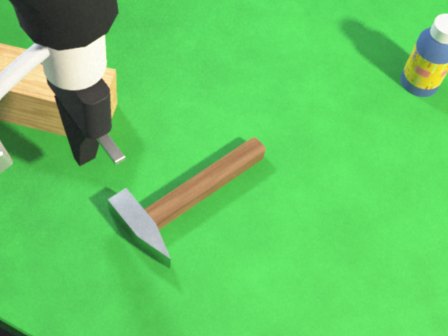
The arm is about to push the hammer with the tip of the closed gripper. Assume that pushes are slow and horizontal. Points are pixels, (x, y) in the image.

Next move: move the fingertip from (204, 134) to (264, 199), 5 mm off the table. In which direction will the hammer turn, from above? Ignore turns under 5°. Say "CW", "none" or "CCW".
CW
